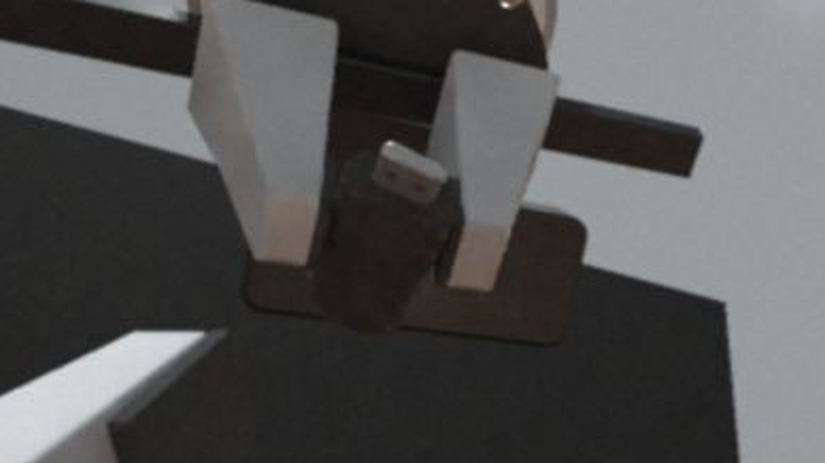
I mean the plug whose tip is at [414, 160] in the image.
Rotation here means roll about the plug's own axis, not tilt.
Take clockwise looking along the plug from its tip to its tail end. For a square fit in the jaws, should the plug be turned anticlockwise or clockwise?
Anticlockwise
